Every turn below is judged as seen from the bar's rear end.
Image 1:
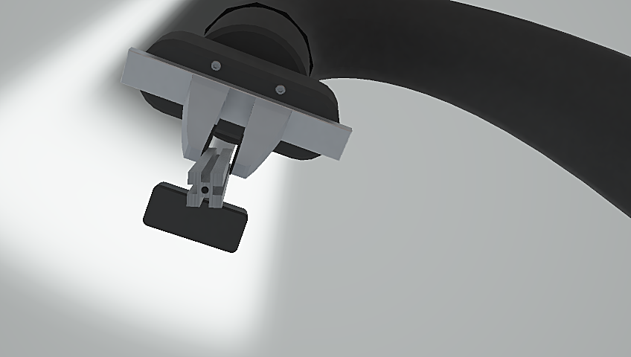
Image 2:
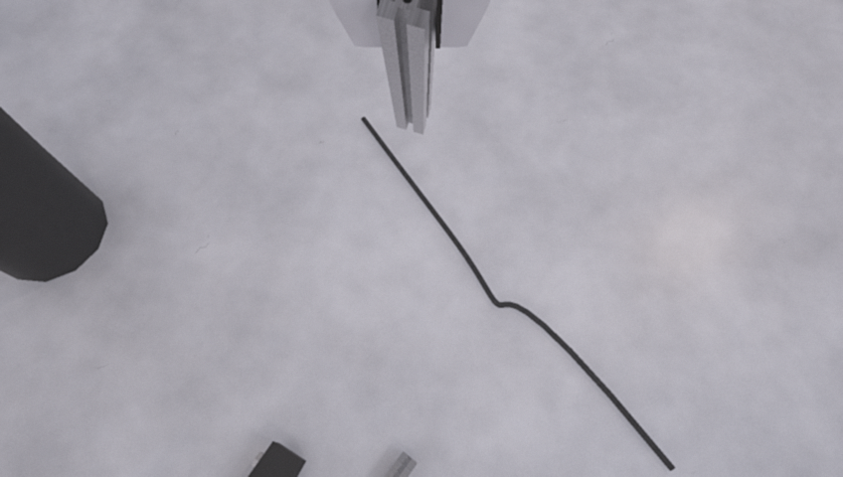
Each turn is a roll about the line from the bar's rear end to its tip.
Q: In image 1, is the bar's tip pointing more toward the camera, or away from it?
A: Toward
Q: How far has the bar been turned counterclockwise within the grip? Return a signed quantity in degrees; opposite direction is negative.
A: -16.1
